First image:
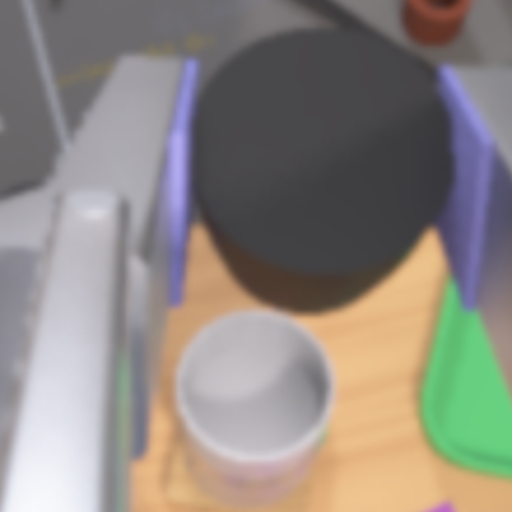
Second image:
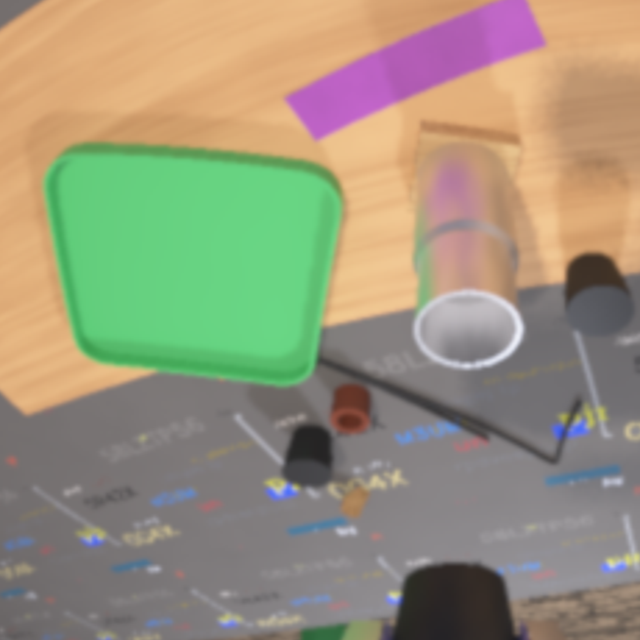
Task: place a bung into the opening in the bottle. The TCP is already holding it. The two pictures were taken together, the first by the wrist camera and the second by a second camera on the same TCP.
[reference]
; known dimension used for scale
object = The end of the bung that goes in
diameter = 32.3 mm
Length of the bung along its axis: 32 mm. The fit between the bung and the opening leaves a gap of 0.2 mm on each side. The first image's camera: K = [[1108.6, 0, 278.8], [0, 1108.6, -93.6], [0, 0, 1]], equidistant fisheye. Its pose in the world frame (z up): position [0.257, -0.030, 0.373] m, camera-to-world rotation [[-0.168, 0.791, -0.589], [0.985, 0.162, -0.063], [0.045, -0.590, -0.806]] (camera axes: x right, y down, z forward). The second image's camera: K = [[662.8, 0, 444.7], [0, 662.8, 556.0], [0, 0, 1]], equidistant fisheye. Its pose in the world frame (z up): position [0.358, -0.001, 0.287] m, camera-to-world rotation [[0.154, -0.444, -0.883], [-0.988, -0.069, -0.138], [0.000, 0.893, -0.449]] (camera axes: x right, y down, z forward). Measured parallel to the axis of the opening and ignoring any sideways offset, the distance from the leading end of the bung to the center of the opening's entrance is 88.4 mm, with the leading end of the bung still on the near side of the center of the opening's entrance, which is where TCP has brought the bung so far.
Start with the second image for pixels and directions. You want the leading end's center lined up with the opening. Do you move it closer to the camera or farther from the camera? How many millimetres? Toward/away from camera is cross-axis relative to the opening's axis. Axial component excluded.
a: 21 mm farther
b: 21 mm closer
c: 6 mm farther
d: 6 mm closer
d

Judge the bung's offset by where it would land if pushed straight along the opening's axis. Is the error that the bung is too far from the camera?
Yes
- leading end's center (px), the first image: (306, 229)
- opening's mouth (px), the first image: (256, 385)
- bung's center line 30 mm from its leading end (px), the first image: (322, 150)
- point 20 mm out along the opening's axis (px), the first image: (258, 366)
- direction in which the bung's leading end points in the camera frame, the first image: [-0.05, 0.59, 0.81]
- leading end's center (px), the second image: (454, 584)
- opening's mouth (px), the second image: (468, 330)
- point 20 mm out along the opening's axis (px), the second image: (469, 375)
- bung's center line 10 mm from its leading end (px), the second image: (454, 620)
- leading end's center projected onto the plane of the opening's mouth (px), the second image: (452, 344)
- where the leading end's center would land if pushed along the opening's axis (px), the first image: (279, 359)
